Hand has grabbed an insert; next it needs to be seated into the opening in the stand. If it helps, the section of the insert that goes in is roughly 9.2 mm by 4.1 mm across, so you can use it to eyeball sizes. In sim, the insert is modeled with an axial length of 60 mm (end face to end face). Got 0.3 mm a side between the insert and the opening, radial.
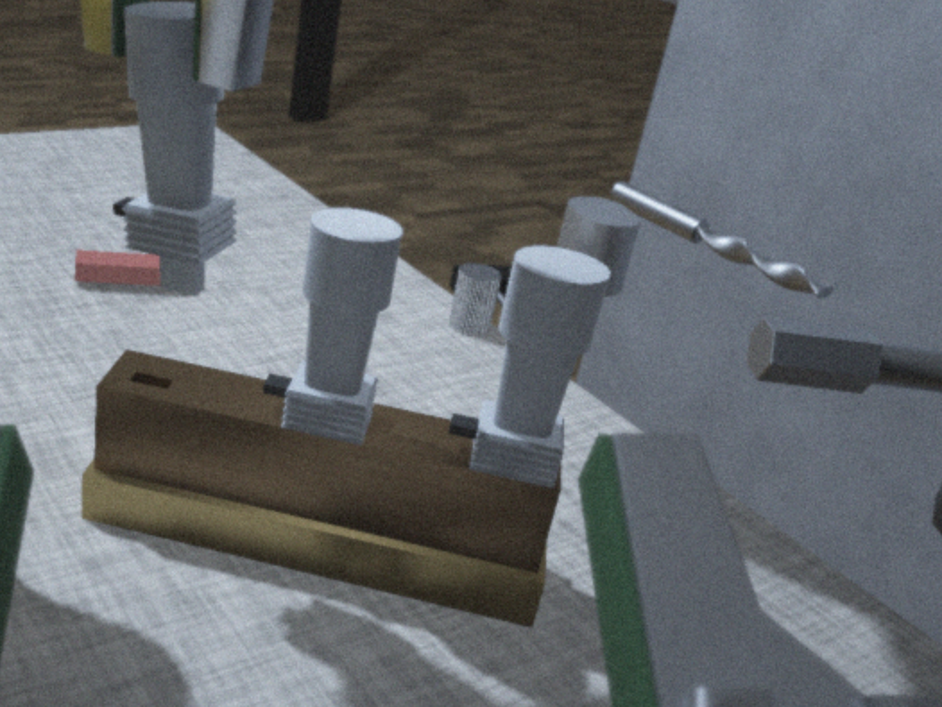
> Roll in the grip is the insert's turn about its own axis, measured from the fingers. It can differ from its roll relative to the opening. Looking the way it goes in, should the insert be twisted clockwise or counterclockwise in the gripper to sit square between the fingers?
It should be twisted clockwise in the gripper.

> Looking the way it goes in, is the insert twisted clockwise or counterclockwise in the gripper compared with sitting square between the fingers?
It's twisted counterclockwise in the gripper.

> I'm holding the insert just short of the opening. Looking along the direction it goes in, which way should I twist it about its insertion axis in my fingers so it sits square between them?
Clockwise

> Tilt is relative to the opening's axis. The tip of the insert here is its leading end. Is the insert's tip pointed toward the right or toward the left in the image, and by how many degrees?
Toward the right, 5°

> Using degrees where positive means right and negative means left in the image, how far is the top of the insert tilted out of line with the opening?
-5°

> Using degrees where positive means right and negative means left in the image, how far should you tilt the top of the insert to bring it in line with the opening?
5°

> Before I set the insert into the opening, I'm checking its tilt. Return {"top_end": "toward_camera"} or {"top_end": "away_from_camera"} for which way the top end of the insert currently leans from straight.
{"top_end": "away_from_camera"}

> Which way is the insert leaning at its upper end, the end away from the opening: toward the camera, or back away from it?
Back away from it

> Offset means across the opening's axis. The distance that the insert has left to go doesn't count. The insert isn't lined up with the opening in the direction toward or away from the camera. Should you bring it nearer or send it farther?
Farther

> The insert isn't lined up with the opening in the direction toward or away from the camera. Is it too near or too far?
Too near

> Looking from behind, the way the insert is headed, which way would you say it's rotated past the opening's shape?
Clockwise.

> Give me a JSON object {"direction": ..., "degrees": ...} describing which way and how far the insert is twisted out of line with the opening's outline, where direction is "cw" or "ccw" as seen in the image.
{"direction": "cw", "degrees": 14}

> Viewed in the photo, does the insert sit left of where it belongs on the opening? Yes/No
No

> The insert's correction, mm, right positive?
-5.9 mm

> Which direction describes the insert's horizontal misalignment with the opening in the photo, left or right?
Right
